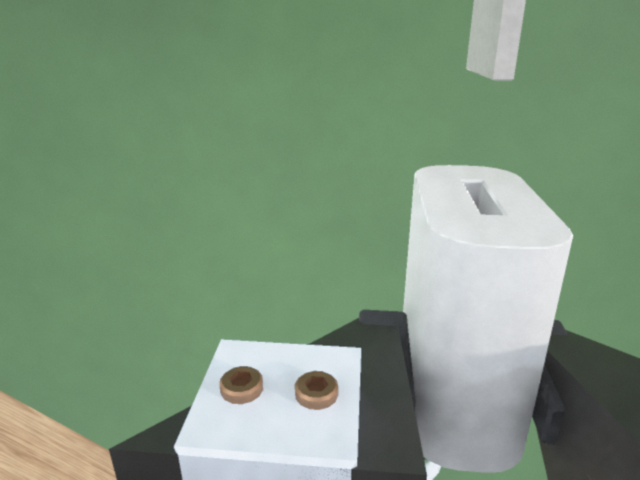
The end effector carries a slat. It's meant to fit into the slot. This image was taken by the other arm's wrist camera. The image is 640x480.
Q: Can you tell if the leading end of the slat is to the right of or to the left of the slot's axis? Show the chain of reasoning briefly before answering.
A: Tip at (487, 74), slot at (482, 195)
Gap along the axis ≈ 17.7 mm
Pushed straight in, it lands at (471, 193)
Its miss has a component of 10.7 px to the left
Scale that way ≈ 6.73 px/mm
Offset = 10.7 / 6.73 = 1.6 mm
So: left
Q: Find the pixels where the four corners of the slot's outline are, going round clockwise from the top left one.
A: (463, 179), (481, 180), (505, 214), (482, 213)
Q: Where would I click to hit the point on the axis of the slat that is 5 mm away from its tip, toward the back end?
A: (492, 36)
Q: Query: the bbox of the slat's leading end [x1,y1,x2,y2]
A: [465, 69, 513, 80]
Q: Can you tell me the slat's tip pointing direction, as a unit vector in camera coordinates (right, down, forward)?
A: [0.00, 0.92, 0.40]
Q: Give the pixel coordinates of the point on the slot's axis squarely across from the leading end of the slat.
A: (499, 75)
